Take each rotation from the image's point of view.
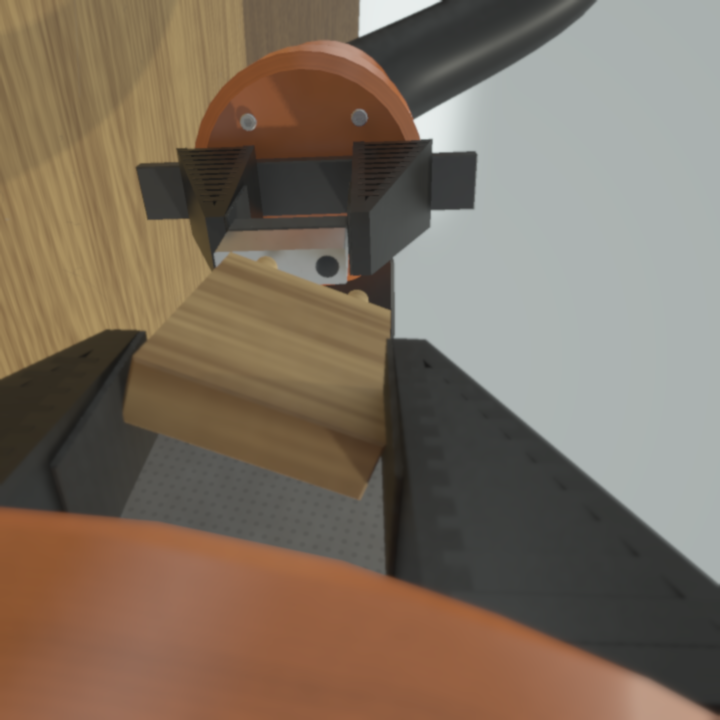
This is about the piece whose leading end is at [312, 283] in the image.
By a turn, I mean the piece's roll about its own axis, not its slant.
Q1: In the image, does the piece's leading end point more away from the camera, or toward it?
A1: away
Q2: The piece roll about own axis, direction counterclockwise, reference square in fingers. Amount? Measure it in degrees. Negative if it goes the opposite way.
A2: -18
